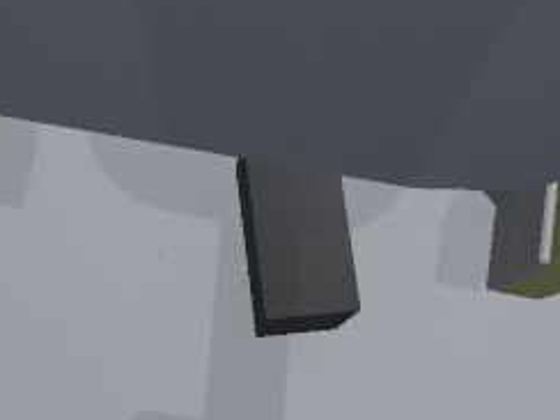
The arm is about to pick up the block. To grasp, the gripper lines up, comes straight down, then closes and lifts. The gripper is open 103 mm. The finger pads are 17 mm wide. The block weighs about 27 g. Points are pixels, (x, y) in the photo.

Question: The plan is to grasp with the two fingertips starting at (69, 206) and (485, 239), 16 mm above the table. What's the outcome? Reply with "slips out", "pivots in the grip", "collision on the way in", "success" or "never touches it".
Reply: success
